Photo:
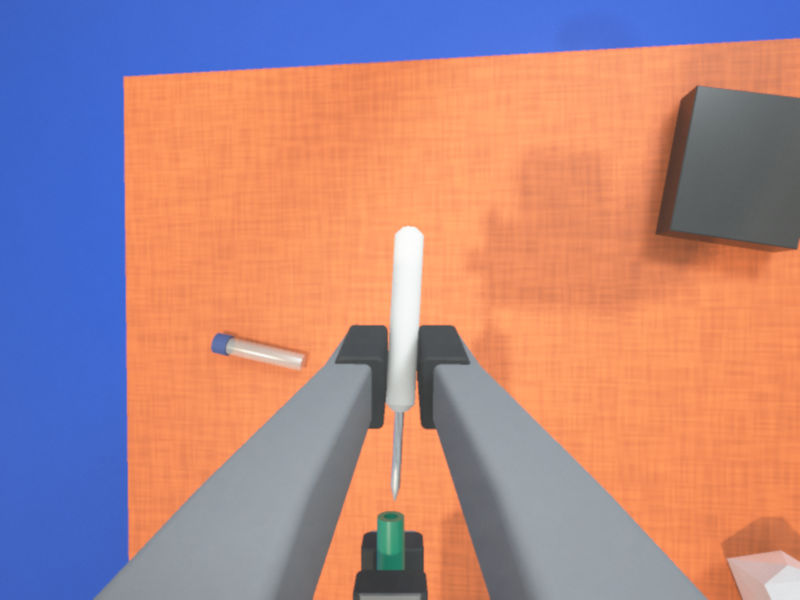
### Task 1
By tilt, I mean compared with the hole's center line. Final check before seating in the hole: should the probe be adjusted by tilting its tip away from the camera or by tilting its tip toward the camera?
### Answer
It should be adjusted by tilting its tip 3° away from the camera.

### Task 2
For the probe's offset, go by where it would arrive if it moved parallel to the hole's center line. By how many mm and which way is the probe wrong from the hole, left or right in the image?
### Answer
1.0 mm right

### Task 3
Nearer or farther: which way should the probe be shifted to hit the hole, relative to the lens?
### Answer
Nearer

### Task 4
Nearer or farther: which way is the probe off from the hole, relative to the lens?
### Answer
Farther

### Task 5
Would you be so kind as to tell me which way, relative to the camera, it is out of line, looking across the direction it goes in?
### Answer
Away from the camera

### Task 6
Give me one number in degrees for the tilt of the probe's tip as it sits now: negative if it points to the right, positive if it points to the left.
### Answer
+3°
